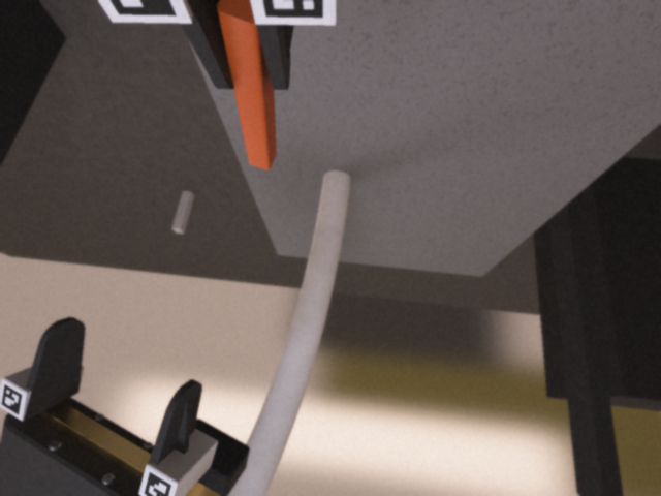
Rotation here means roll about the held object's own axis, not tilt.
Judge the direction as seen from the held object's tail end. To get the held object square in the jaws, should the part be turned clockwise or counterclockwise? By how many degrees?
17.6° counterclockwise

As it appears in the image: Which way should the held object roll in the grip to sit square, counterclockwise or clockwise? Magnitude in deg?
17.6° counterclockwise
